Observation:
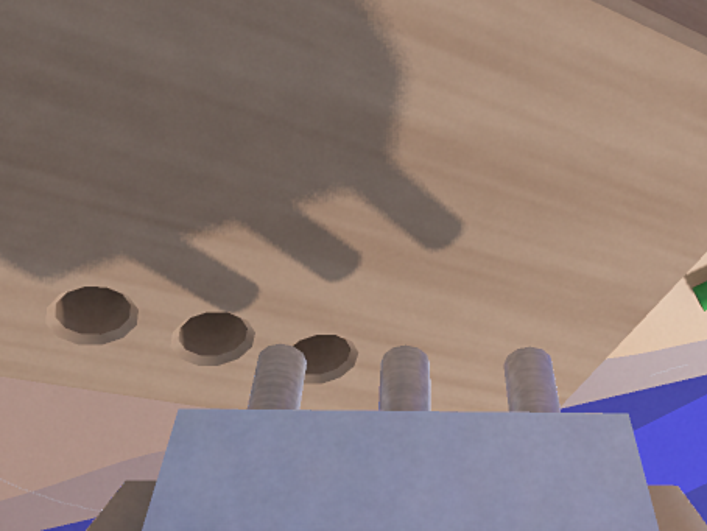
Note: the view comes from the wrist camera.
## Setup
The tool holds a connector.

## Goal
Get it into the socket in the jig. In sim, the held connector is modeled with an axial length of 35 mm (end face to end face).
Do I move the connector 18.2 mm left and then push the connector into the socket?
No. Tilt the connector's tail end 12° right and 9° to the far side, pivoting on its leading end. Roll it 28° clockwise, as seen from its tail end. Then make that move, and slide it straight in.
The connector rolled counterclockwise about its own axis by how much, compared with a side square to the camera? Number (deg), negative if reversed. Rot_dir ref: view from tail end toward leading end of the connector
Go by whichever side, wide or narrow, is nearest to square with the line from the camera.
0
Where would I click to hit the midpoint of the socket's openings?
(213,339)
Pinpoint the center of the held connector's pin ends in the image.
(405,363)
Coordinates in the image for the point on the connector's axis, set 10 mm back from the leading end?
(404,444)
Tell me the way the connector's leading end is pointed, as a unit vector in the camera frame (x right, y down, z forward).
[-0.01, -0.52, 0.85]
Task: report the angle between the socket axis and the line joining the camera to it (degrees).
50
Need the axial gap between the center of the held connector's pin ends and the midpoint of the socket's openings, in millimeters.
7.5
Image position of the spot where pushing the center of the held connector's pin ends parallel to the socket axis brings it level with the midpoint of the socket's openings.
(391,305)
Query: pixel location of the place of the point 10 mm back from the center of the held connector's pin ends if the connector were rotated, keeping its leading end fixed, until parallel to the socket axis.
(427,452)
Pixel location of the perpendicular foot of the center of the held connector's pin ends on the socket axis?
(216,401)
